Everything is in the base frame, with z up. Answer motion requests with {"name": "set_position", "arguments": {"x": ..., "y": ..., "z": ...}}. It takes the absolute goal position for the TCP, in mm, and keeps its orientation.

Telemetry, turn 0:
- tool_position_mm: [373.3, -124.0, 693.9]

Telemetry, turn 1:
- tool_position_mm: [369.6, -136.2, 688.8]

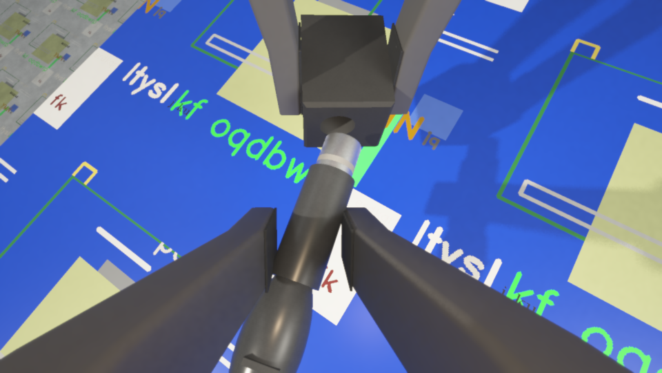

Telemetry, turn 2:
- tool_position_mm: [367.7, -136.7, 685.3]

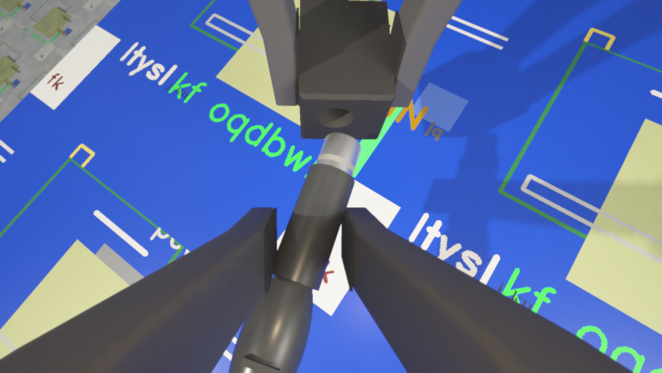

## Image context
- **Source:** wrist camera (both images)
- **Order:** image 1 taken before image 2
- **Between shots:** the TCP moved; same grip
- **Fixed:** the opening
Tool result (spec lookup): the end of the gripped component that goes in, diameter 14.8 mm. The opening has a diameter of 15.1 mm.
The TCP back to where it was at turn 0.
{"name": "set_position", "arguments": {"x": 373.3, "y": -124.0, "z": 693.9}}
